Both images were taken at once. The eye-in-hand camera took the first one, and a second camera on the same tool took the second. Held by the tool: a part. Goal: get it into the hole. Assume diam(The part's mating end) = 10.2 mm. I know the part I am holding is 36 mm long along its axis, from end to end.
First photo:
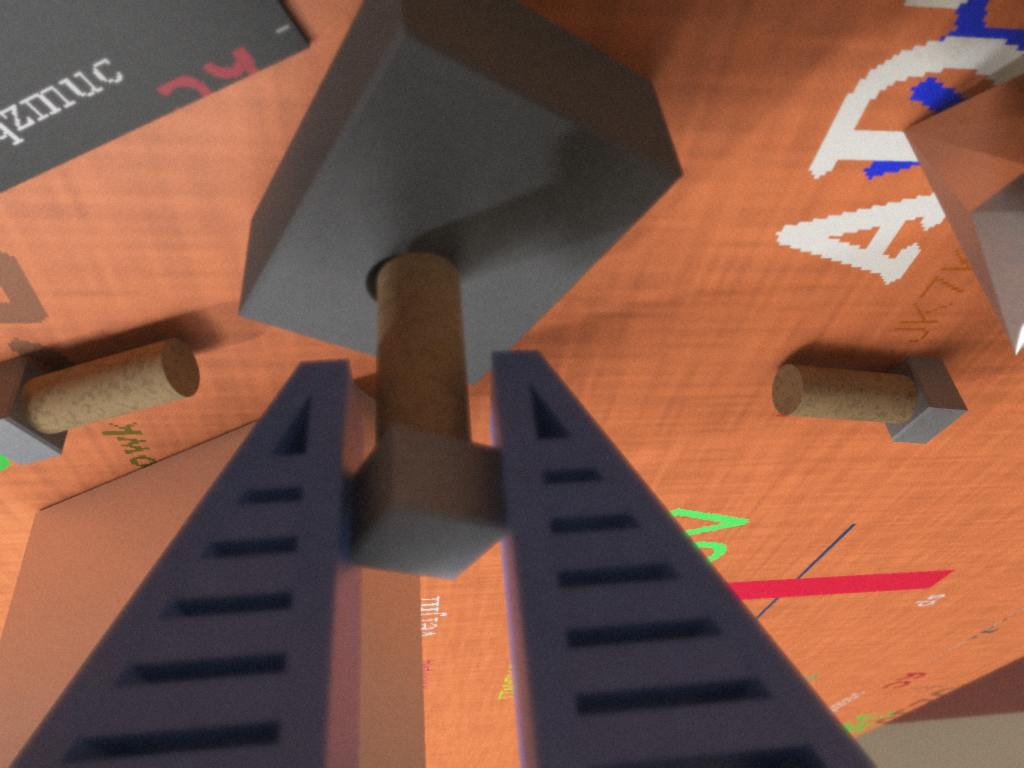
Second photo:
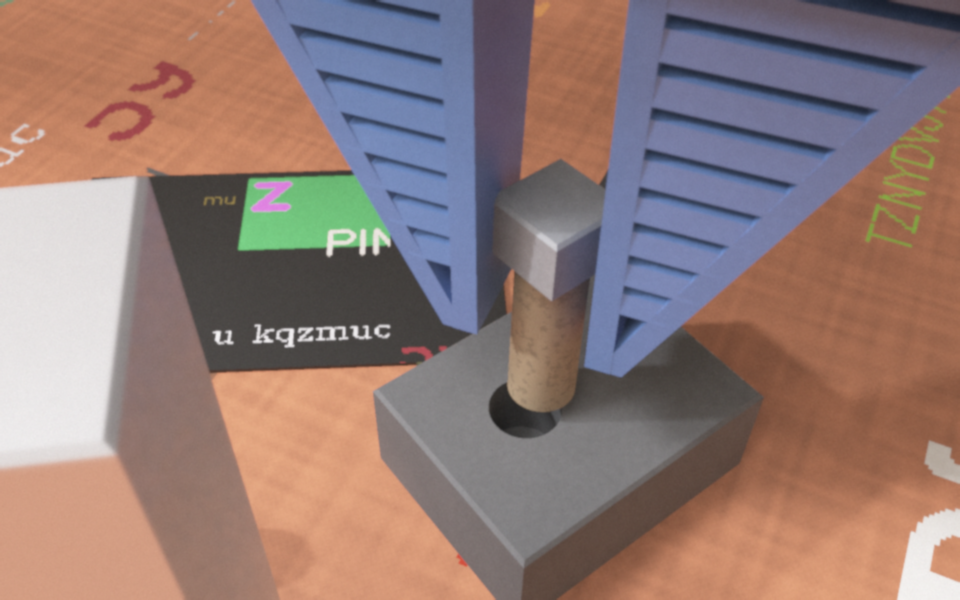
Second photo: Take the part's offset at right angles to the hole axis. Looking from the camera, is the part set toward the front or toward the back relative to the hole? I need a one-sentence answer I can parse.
It is set toward the back.
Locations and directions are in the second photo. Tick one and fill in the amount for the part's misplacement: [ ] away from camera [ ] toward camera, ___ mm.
Away from camera, 3 mm
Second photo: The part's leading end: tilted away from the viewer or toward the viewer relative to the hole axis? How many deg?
2° toward
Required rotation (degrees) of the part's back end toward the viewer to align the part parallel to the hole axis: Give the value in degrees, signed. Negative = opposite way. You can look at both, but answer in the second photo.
2
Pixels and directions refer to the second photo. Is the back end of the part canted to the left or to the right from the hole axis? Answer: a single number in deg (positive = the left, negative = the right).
0
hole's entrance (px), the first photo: [409, 283]
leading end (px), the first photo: [419, 282]
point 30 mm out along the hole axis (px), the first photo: [415, 489]
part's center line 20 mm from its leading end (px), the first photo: [423, 412]
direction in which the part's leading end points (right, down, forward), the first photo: [-0.10, -0.79, 0.61]
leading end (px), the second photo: [541, 385]
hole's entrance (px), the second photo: [525, 407]
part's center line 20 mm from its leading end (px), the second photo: [550, 291]
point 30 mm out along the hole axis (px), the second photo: [535, 269]
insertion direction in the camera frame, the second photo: [-0.01, 0.67, 0.74]
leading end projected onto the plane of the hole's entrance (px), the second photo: [540, 395]
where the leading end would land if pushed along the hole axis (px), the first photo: [418, 267]
